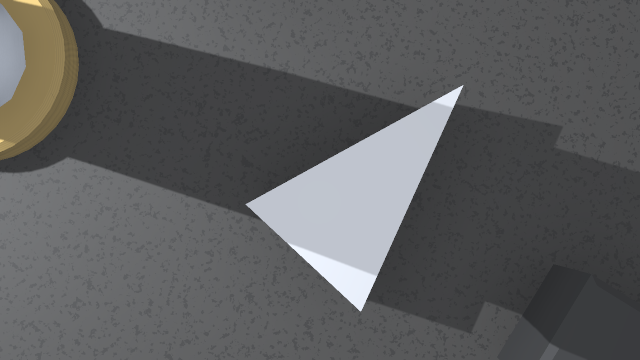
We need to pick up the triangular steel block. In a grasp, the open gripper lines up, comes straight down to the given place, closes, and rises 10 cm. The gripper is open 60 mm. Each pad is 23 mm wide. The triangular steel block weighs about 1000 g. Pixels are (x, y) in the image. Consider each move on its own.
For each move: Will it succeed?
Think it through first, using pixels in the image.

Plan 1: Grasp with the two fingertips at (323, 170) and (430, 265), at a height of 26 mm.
Way in: a finger hits the triangular steel block at (304, 189).
Answer: No.

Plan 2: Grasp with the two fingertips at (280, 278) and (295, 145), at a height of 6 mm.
Way in: clear.
The fingers overlap it by 39 mm from their tips.
They meet a corner or a slope.
That's too steep for friction to hold.
Answer: No.
